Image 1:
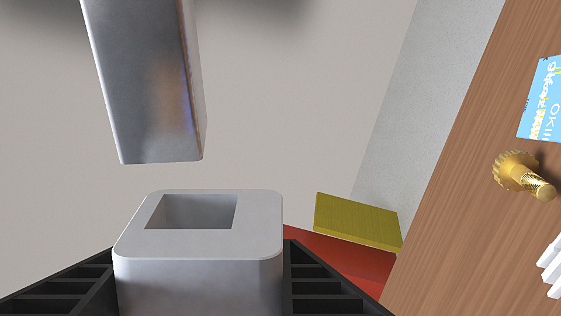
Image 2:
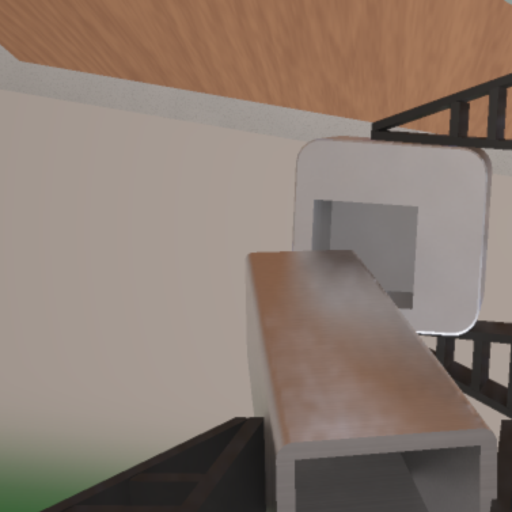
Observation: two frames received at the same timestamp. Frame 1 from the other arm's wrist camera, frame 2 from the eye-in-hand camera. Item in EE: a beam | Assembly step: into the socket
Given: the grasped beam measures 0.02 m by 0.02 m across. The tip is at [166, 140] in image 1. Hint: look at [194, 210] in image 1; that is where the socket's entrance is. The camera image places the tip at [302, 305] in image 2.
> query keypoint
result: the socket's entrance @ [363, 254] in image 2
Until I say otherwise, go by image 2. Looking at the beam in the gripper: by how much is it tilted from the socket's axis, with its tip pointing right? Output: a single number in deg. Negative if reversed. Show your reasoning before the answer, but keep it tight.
Tip at [302, 305]
50 mm back along its center line: [328, 375]
If it were straight, that would be at [227, 366]
The difference has a component of 98.2 px right
At about 7.17 px/mm, that's 98.2 / 7.17 = 13.7 mm
Its tail end leans asin(13.7 / 50) = 16° that way, so its tip points left
Answer: -16
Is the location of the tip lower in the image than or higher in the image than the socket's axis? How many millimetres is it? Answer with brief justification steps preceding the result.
Tip at [302, 305], socket at [363, 254]
Gap along the axis ≈ 15.9 mm
Pushed straight in, it lands at [319, 291]
Its miss has a component of 36.6 px down in the image
Scale that way ≈ 5.06 px/mm
Offset = 36.6 / 5.06 = 7.2 mm
Answer: 7.2 mm lower
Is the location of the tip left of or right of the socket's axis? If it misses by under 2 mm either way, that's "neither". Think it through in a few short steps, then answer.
Tip at [302, 305], socket at [363, 254]
Gap along the axis ≈ 15.9 mm
Pushed straight in, it lands at [319, 291]
Its miss has a component of 44.4 px left
Scale that way ≈ 5.11 px/mm
Offset = 44.4 / 5.11 = 8.7 mm
Answer: left
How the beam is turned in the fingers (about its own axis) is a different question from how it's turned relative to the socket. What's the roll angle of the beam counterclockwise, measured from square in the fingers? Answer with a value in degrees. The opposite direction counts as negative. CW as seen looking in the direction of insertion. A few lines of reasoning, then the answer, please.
Across its tip, its midline runs from [246, 307] to [357, 302]
Square in the fingers, that would run from [246, 307] to [357, 302]
So it's rolled about 0°
Answer: 0
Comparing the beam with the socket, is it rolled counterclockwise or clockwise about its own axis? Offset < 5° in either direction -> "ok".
ok
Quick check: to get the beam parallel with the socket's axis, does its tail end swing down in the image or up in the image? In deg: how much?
2° up
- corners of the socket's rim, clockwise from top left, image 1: [163, 194], [238, 194], [231, 229], [143, 229]
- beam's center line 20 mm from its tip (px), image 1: [153, 68]
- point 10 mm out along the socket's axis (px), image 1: [192, 173]
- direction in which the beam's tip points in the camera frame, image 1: [0.02, 0.82, 0.57]
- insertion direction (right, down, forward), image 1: [0.00, 0.95, 0.32]
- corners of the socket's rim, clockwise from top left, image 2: [313, 199], [418, 206], [412, 309], [308, 302]
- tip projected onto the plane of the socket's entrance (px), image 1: [170, 197]
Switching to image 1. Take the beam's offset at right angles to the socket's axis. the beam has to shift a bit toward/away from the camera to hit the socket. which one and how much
toward, 9.7 mm
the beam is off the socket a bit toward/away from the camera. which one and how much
away, 9.7 mm
